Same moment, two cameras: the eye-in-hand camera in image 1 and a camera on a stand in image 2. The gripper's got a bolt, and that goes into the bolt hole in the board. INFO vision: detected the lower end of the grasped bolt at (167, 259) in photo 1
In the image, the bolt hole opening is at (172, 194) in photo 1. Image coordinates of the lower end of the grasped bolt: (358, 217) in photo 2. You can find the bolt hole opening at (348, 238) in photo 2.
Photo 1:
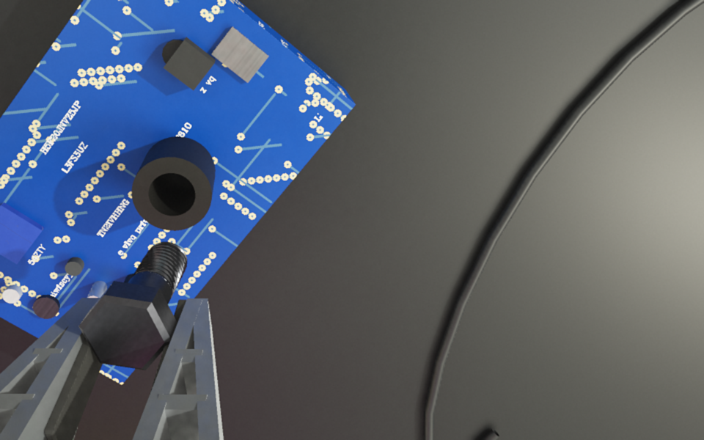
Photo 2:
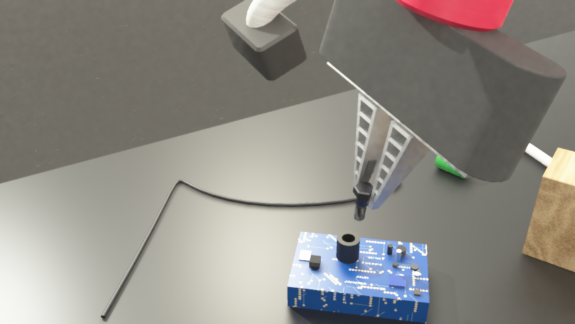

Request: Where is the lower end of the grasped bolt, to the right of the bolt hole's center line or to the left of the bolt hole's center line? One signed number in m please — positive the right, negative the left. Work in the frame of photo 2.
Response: 0.0062

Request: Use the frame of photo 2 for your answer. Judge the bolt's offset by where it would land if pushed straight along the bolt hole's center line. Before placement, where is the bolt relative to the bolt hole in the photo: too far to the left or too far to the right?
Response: It's too far to the right.

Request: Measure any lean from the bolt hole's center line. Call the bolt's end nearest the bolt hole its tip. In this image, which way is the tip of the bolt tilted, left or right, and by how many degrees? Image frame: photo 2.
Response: Left, 5 degrees

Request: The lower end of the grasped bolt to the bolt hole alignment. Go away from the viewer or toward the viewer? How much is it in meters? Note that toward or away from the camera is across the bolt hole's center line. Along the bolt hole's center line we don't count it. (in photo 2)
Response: 0.0048 m toward

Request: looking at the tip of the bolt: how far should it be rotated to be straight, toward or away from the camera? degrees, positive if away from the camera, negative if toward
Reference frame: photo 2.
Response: -6°

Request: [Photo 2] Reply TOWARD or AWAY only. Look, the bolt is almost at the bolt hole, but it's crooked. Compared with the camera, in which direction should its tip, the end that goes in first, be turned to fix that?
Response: TOWARD

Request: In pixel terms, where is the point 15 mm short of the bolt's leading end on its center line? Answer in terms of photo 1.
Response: (146, 296)

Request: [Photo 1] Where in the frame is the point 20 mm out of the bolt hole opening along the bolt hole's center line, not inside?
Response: (160, 231)

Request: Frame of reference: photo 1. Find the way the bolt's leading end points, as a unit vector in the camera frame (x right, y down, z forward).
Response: [-0.01, -0.37, 0.93]

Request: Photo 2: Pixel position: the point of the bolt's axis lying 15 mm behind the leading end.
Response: (361, 201)

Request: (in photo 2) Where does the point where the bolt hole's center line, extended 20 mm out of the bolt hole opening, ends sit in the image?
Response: (349, 215)

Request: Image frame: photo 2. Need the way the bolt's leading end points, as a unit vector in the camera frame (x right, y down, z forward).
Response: [-0.06, 0.78, 0.62]

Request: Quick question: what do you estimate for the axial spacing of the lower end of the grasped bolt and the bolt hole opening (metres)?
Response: 0.0150

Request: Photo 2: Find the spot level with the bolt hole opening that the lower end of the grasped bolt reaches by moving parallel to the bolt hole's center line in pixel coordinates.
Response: (357, 234)

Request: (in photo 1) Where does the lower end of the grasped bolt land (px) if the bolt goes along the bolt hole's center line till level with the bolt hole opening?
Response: (175, 229)

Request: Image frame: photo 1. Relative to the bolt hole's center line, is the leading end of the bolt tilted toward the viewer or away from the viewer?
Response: Toward

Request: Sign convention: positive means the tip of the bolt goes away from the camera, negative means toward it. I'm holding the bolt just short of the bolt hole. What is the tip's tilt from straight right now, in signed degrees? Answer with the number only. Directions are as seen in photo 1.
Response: -3

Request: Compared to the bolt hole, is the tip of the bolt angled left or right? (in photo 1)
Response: Right.
